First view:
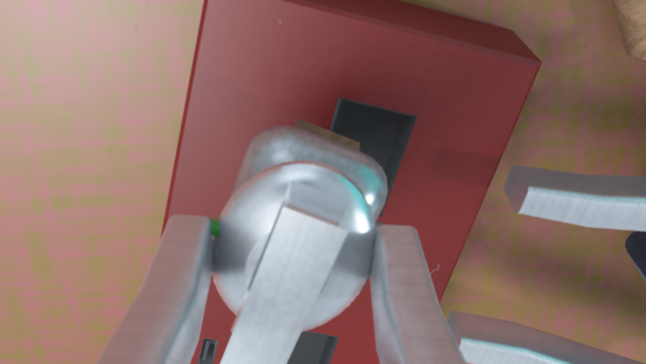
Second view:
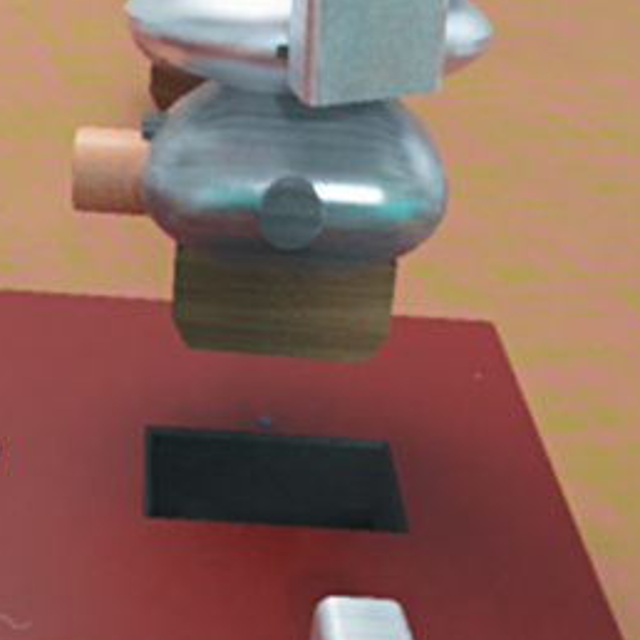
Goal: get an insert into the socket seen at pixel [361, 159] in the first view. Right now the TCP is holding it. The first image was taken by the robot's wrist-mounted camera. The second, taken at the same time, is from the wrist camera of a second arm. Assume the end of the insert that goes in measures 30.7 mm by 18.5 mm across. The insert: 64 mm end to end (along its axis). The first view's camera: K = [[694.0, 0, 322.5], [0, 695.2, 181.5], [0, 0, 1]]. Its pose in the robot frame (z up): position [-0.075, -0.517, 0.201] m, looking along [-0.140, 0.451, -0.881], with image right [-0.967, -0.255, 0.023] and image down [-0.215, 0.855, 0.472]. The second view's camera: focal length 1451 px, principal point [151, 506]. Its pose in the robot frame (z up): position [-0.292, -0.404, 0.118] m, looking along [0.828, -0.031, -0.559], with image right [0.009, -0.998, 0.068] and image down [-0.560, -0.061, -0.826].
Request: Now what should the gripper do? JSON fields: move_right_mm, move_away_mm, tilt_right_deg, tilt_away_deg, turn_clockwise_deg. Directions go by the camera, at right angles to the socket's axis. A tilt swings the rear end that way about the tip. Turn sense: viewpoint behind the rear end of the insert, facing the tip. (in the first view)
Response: {"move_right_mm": 15.2, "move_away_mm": 5.9, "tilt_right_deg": 7, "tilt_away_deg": 1, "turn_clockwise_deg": -6}
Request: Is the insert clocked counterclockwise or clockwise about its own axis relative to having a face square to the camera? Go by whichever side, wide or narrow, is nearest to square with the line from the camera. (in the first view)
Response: clockwise
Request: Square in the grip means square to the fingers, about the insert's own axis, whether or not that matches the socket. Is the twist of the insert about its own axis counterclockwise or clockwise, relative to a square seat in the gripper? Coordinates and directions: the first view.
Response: clockwise
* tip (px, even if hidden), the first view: [312, 168]
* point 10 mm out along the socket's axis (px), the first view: [363, 174]
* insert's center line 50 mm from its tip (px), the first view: [288, 265]
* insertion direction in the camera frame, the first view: [-0.02, -0.47, 0.88]
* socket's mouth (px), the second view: [271, 476]
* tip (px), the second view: [277, 337]
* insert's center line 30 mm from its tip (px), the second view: [296, 133]
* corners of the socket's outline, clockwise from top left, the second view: [151, 428], [382, 442], [402, 529], [149, 513]
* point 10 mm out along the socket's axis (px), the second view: [279, 417]
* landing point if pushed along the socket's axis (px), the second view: [267, 419]
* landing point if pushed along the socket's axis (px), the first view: [311, 147]
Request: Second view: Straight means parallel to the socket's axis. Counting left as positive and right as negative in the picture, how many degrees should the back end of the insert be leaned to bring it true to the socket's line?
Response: -2°
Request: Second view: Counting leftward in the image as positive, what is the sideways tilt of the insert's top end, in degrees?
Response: 2°
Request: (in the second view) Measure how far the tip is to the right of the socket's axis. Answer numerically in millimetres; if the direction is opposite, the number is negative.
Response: -2
